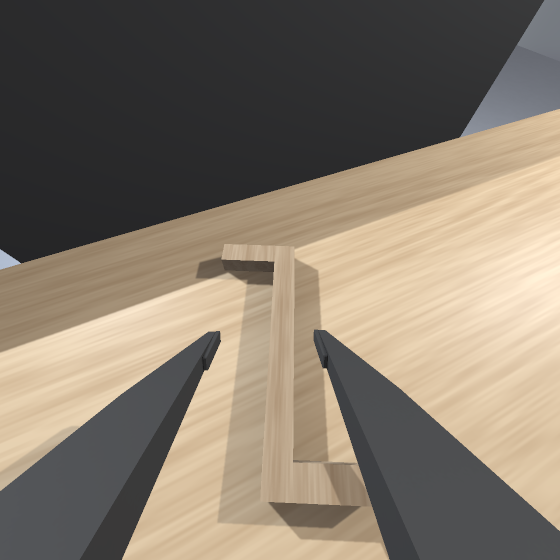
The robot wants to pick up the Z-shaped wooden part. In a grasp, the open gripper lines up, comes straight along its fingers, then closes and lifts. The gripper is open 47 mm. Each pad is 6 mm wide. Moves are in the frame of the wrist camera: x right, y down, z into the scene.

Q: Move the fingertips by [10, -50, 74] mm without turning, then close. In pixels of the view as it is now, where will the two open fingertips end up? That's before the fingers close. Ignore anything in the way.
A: [255, 253] and [313, 252]

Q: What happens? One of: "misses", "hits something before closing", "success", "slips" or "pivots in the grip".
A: misses

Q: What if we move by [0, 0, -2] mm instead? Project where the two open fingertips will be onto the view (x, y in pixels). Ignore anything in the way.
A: [219, 337] and [314, 335]

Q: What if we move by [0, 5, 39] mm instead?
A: [234, 329] and [305, 328]

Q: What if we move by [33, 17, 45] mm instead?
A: [285, 345] and [353, 344]

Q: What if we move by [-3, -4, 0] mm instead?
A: [215, 328] and [308, 327]

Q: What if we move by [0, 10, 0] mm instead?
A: [219, 356] and [312, 354]

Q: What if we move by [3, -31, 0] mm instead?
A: [226, 274] and [319, 273]

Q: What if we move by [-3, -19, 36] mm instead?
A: [228, 294] and [301, 293]
